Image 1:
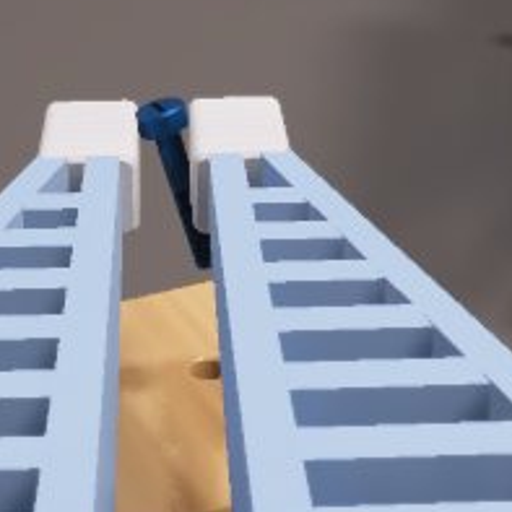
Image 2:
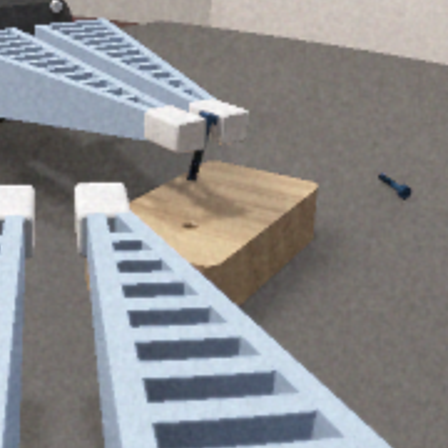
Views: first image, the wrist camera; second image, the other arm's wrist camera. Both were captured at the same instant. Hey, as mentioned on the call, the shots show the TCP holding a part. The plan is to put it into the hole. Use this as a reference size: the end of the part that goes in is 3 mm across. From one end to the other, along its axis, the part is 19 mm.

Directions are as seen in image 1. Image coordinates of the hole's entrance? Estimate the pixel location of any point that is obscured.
(209,367)
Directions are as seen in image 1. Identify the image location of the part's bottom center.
(208,263)
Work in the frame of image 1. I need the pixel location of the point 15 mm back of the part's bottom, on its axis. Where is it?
(170,144)
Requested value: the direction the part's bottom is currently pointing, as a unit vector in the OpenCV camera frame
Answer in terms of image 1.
[0.28, 0.90, 0.34]
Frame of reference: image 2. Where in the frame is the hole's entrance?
(190,225)
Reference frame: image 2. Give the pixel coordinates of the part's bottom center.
(191,180)
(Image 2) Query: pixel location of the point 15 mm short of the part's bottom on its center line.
(205,128)
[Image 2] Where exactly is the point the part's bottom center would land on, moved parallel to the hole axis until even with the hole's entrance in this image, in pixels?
(189,225)
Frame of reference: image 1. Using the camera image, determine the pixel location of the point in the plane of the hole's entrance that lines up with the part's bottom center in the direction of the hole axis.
(210,368)
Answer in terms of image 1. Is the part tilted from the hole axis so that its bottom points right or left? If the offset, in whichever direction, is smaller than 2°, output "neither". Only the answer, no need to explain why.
right
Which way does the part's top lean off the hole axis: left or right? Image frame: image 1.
left
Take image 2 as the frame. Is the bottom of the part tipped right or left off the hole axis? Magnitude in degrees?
left, 13°
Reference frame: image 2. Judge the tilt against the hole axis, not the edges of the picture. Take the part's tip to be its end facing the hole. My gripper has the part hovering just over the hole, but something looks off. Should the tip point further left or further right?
Further right.
